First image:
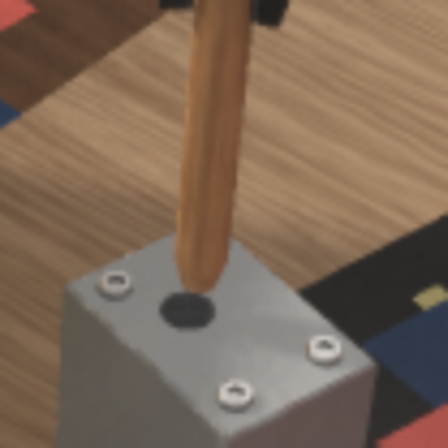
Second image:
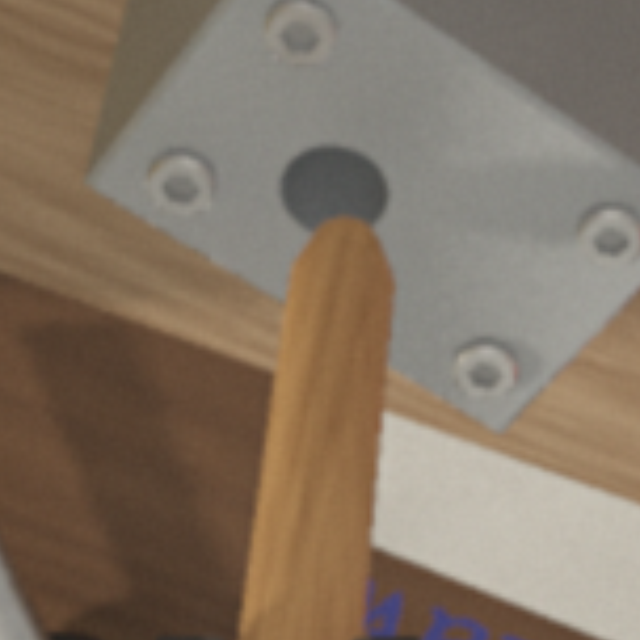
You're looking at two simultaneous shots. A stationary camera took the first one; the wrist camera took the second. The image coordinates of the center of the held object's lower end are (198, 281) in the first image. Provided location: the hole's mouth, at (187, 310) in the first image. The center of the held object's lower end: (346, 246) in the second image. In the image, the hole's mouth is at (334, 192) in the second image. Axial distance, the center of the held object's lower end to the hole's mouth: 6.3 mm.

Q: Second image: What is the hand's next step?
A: Move the held object 1.4 mm left. Then guide it straight in.
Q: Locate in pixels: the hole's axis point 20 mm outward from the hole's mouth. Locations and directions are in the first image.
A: (197, 202)
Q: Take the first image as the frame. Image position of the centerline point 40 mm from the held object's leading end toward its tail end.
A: (220, 49)
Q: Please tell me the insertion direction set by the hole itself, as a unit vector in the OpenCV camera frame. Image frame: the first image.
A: [0.02, 0.61, 0.79]
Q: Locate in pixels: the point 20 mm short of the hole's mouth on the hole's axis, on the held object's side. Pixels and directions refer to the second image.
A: (314, 353)
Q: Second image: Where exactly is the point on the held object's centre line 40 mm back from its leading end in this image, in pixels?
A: (304, 612)
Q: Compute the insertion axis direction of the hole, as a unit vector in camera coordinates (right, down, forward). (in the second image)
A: [0.00, -0.72, 0.69]
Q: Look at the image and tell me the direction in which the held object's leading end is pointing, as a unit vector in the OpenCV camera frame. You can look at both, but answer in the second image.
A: [0.00, -0.72, 0.69]
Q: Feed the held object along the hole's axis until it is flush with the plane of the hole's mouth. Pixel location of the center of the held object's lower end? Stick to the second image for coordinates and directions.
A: (352, 197)
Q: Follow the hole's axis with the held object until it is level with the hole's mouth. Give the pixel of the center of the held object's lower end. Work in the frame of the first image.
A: (195, 314)
